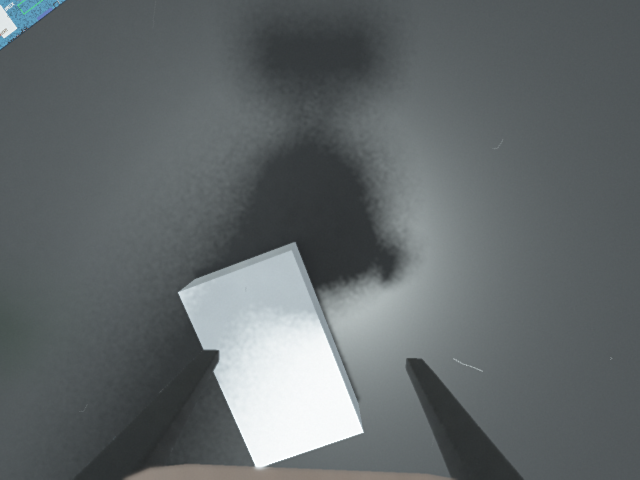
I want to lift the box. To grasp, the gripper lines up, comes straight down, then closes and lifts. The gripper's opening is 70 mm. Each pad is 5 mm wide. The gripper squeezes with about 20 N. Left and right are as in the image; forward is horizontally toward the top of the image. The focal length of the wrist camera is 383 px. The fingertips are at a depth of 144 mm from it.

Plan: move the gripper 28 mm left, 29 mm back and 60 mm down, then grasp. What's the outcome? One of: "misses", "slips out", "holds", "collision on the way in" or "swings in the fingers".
collision on the way in
